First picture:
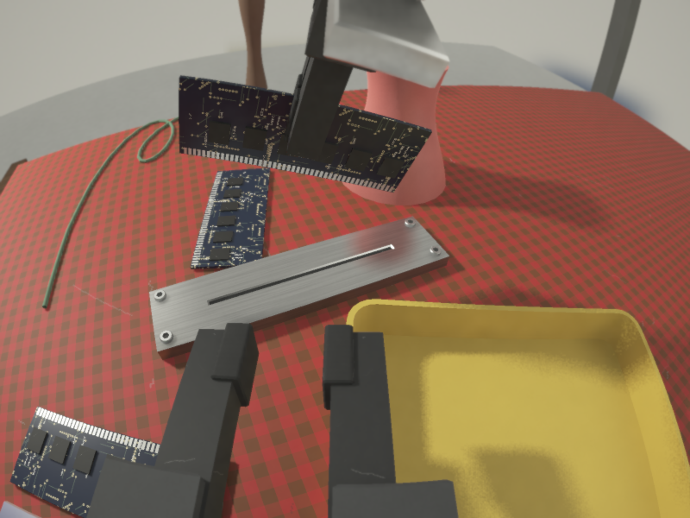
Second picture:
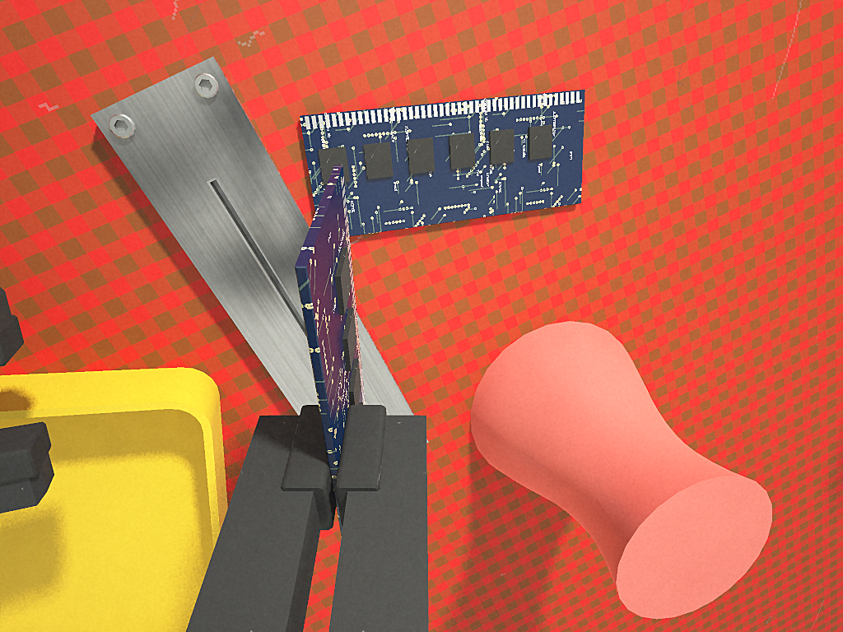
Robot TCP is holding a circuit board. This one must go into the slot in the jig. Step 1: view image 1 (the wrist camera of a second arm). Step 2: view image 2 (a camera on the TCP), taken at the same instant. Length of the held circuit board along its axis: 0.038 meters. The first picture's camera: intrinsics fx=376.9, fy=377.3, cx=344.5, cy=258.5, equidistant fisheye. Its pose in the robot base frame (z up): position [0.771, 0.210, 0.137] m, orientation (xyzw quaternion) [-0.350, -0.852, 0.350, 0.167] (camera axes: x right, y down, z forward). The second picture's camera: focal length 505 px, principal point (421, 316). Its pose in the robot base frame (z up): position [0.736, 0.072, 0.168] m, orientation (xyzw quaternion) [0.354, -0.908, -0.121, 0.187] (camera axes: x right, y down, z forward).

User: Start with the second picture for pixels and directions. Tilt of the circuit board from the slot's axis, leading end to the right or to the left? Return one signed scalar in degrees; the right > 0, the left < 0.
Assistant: +15.9

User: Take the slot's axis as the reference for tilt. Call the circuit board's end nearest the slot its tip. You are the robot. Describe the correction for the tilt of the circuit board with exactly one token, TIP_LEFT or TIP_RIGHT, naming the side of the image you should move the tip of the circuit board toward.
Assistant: TIP_LEFT

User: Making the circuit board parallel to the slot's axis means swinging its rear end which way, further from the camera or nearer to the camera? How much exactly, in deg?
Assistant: Nearer, 13.9 degrees

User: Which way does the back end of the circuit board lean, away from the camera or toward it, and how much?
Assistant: Away from the camera, 13.9 degrees.

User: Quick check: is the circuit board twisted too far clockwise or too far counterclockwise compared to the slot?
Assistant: clockwise

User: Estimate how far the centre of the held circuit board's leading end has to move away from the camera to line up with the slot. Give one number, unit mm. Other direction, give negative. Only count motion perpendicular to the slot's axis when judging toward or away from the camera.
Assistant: +4.7
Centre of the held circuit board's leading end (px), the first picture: (289, 170)
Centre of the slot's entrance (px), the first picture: (305, 273)
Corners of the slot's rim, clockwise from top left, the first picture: (212, 299), (387, 246), (389, 248), (213, 302)
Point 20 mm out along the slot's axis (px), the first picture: (304, 241)
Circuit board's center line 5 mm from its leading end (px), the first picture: (291, 162)
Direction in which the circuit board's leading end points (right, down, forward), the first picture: [-0.30, 0.49, 0.82]
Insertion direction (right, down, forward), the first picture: [-0.04, 0.71, 0.70]
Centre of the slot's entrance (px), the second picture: (295, 314)
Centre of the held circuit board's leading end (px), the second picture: (357, 352)
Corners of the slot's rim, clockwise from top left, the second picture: (213, 189), (219, 186), (360, 413), (355, 415)
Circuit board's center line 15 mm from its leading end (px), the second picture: (350, 396)
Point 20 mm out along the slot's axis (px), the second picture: (297, 338)
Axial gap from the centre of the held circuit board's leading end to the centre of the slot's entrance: 47.6 mm
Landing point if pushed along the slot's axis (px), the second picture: (337, 292)
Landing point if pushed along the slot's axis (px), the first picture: (294, 252)

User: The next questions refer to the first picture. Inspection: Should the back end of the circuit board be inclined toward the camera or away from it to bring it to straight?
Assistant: The back end should be inclined 16.3° away from the camera.
